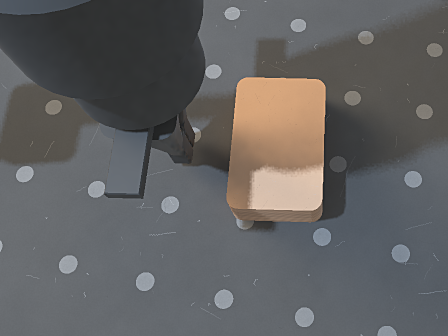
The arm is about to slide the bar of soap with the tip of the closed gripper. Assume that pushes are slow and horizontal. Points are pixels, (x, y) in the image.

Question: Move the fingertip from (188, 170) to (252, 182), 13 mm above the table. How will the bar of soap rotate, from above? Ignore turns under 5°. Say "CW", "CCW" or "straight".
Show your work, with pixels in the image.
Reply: In the image, it goes mostly right.
The center of mass is at (279, 148).
The push's line passes below the center of mass.
Pushing right, below the center of mass, turns it counterclockwise.
Answer: CCW
